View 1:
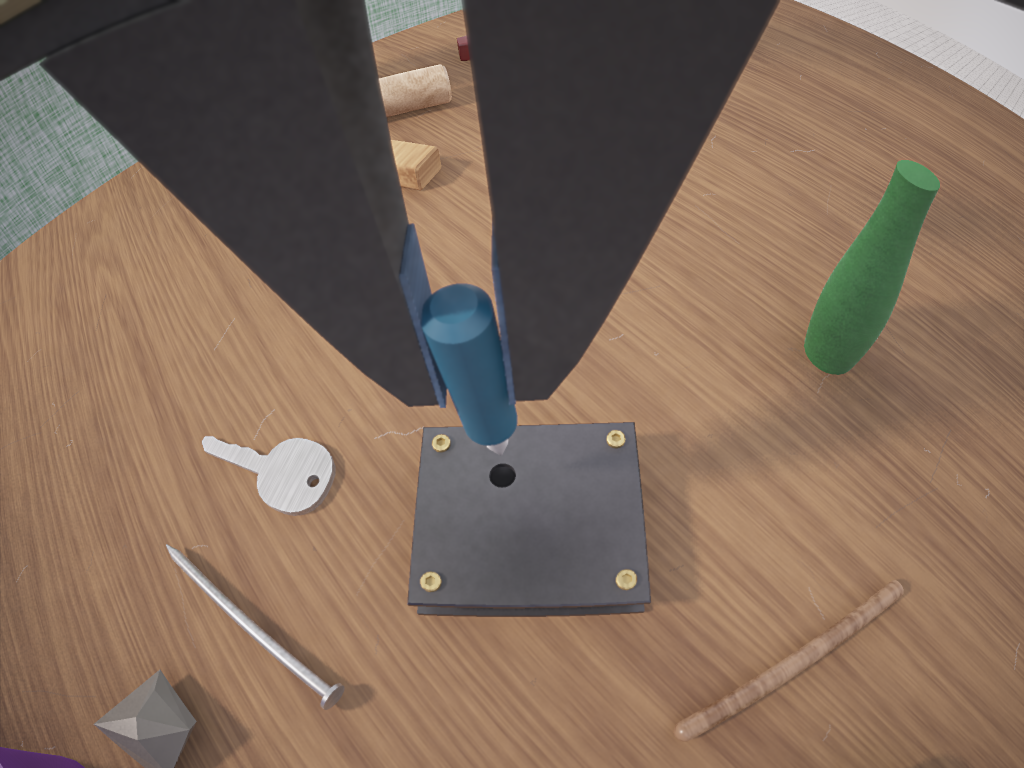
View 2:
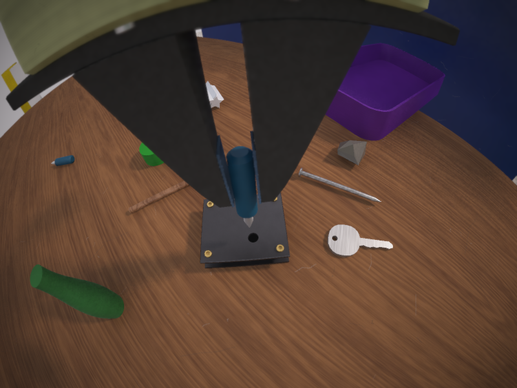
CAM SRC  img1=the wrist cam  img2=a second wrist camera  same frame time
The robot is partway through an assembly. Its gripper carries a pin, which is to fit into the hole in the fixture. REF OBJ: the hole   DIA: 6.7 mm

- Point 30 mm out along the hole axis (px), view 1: [490, 413]
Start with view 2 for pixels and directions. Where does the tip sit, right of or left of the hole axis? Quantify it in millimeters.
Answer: 0.7 mm left
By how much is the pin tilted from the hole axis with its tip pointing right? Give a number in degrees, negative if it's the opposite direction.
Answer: -3
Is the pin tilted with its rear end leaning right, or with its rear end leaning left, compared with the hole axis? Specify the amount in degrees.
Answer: 3 degrees right
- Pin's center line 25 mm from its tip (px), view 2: [245, 200]
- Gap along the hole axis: 13.6 mm
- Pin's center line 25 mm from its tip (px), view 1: [484, 403]
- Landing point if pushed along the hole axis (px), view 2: [251, 236]
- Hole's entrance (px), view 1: [502, 475]
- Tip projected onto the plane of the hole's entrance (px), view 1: [505, 478]
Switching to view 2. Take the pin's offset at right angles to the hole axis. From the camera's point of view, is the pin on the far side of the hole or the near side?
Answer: The far side
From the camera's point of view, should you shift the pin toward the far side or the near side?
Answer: The near side
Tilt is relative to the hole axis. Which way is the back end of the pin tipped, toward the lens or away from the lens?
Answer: Away from the lens
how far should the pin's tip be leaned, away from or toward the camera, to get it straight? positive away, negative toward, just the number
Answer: +4°
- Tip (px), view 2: [249, 227]
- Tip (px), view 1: [501, 453]
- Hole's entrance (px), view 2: [253, 237]
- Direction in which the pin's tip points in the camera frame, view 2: [0.04, 0.64, 0.77]
